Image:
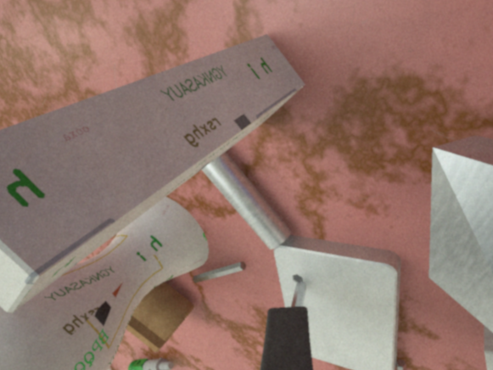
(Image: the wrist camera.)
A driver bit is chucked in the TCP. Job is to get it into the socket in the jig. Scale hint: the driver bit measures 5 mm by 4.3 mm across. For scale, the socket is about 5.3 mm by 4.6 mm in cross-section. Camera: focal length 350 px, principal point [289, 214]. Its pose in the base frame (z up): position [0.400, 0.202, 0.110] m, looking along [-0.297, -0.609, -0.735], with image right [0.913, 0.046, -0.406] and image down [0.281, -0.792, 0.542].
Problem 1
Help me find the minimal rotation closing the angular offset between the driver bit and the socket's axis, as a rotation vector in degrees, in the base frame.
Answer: [11, -14, 0]

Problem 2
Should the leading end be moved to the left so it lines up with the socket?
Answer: Yes

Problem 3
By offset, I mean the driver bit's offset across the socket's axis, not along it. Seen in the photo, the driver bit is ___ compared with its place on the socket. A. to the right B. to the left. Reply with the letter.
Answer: A

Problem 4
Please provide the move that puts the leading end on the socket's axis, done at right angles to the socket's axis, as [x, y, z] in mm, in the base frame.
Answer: [-2.3, 2.2, 0.0]

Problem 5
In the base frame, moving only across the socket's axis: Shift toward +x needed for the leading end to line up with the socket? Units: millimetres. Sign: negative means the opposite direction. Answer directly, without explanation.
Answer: -2

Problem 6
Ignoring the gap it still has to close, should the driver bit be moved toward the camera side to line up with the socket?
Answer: Yes

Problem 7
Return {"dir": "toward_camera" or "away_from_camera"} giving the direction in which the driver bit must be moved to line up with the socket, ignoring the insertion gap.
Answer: {"dir": "toward_camera"}

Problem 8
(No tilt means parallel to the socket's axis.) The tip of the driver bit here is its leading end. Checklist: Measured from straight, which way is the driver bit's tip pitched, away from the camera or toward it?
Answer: The tip is pitched 14° away from the camera.

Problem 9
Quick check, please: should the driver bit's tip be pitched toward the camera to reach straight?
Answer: Yes

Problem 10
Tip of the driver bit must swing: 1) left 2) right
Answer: 2

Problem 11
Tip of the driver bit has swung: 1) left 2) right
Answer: 1

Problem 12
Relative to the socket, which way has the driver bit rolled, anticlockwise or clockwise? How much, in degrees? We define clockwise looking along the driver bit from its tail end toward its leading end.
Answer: Can't tell exactly from this view: probably between 3 degrees clockwise and 30 degrees anticlockwise. I'd look again from closer, or from another side.

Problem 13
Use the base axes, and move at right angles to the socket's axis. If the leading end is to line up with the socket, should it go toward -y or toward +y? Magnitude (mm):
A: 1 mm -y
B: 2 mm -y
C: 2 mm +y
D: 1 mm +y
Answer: C
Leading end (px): [301, 285]
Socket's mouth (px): [297, 279]
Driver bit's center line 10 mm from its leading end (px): [298, 299]
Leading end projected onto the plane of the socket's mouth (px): [302, 284]
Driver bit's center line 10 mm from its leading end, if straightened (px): [292, 301]
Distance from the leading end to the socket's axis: 3 mm
